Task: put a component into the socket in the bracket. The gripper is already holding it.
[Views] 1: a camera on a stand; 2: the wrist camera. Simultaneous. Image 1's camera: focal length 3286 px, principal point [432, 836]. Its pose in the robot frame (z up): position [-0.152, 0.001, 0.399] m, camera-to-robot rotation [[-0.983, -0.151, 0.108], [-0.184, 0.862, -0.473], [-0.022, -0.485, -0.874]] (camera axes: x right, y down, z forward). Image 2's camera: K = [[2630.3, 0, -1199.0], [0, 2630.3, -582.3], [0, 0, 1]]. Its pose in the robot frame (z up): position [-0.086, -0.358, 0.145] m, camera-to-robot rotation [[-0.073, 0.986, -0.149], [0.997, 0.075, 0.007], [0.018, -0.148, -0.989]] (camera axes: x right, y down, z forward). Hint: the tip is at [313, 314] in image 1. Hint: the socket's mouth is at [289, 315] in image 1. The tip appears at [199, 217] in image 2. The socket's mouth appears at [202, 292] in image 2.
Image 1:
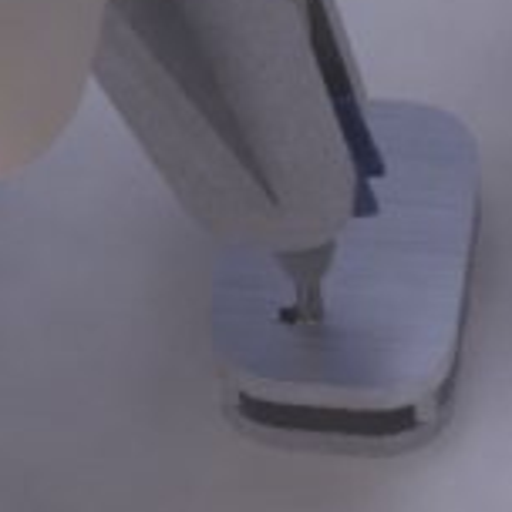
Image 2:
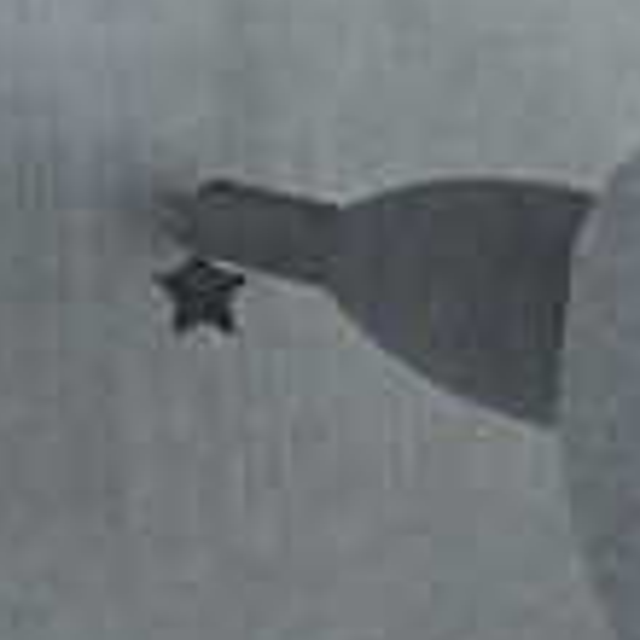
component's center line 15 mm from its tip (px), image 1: [305, 258]
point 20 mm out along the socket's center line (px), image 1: [281, 227]
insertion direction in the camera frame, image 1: [0.02, 0.48, 0.87]
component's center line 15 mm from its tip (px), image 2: [436, 276]
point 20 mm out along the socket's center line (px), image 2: [477, 383]
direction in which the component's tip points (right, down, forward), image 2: [-0.13, 0.14, 0.98]
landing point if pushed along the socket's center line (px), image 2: [193, 215]
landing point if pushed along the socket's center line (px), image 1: [313, 316]
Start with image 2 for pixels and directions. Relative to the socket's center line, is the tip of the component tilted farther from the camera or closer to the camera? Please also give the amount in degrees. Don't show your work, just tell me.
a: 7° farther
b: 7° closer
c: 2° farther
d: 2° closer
b
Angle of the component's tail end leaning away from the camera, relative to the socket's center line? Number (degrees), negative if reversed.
7
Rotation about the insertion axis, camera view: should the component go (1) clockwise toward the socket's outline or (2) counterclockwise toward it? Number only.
2
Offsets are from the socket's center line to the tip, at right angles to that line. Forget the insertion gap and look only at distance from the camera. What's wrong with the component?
Too close to the camera.
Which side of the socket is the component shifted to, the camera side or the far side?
The camera side, 1.2 mm.
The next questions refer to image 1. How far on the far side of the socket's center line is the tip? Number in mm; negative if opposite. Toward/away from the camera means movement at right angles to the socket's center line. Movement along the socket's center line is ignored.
-0.6
